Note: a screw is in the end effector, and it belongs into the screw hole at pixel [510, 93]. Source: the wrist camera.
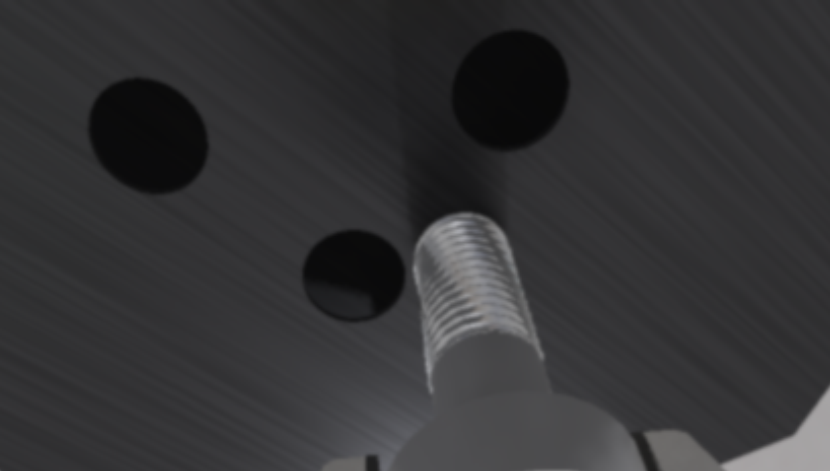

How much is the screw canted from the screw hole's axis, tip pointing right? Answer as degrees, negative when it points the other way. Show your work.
Tip at (461, 256)
50 mm back along its center line: (503, 454)
If it were straight, that would be at (503, 455)
The difference has a component of 0.3 px left
At about 8.2 px/mm, that's 0.3 / 8.2 = 0.0 mm
Its rear end leans asin(0.0 / 50) = 0° that way
Answer: 0
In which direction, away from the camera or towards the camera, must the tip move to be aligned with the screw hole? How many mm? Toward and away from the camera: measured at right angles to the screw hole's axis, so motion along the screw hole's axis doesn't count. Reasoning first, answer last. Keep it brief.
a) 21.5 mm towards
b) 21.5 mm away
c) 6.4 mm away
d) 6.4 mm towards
Tip at (461, 256), screw hole at (510, 93)
Gap along the axis ≈ 2.2 mm
Pushed straight in, it lands at (460, 249)
Its miss has a component of 130.8 px away from the camera
Scale that way ≈ 6.08 px/mm
Offset = 130.8 / 6.08 = 21.5 mm
Answer: a
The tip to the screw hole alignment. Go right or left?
Right
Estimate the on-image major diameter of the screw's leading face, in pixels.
89 px
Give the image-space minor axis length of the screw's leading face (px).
79 px
